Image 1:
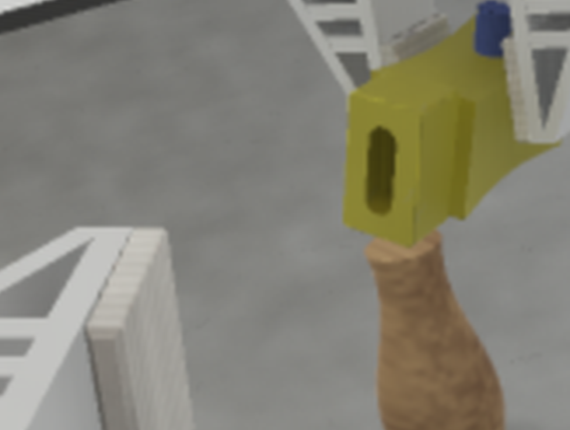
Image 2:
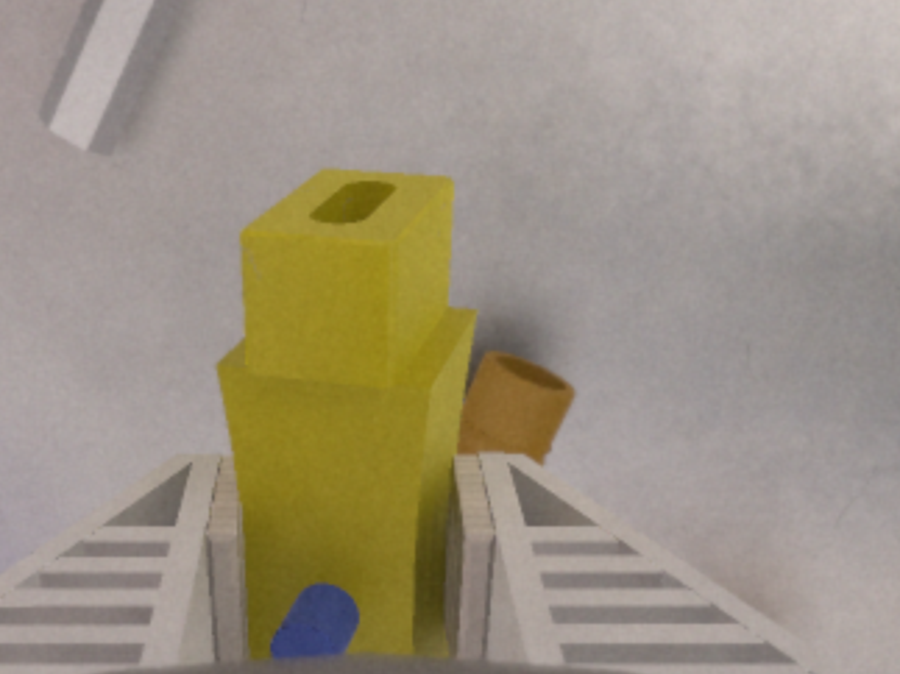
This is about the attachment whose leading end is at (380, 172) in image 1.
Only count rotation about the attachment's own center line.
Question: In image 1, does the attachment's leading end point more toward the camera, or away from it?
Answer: Toward
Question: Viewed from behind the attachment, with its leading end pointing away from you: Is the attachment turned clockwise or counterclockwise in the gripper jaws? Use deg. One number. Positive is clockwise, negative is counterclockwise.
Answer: -16
